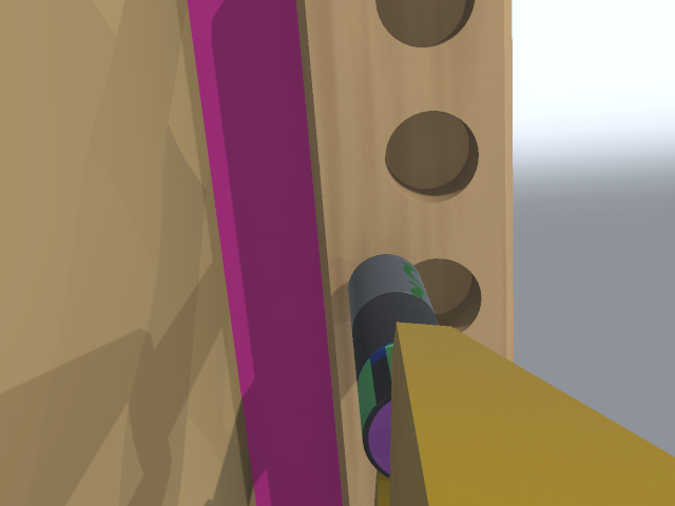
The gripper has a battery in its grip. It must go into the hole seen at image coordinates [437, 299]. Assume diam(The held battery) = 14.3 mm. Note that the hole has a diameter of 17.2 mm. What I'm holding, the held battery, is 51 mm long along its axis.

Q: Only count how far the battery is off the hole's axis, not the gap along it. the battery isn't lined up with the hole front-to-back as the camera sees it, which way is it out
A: forward, toward the camera
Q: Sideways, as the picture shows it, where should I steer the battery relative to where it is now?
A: Further right
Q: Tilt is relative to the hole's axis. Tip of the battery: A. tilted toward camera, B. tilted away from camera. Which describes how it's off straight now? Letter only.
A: A
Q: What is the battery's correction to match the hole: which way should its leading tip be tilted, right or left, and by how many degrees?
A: Right, 4 degrees
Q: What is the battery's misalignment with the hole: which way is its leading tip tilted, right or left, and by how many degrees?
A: Left, 4 degrees
